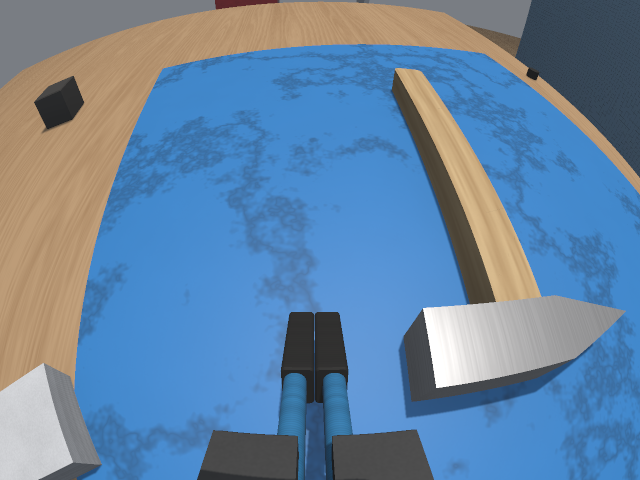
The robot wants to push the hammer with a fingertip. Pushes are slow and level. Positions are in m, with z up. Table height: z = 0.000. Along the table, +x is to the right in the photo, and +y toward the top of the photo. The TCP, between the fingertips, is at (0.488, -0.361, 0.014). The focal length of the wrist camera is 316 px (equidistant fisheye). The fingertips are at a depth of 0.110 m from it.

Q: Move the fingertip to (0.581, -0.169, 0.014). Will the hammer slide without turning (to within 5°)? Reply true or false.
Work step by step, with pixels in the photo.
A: The push goes from (314, 327) to (431, 92).
In the photo, it goes mostly up.
The center of mass is at (506, 312).
The push's line passes left of the center of mass.
Pushing up, left of the center of mass, turns it clockwise.
Answer: false

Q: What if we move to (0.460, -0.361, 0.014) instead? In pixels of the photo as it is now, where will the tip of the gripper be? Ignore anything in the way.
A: (237, 325)

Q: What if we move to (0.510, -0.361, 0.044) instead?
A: (390, 286)

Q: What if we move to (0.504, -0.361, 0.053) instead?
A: (377, 272)

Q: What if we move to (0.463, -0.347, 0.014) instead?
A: (249, 292)
